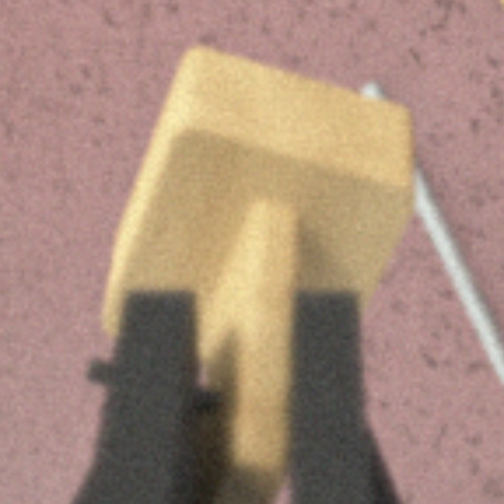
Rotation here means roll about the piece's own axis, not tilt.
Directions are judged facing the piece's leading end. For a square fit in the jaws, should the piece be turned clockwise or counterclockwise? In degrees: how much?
clockwise, 18.7°
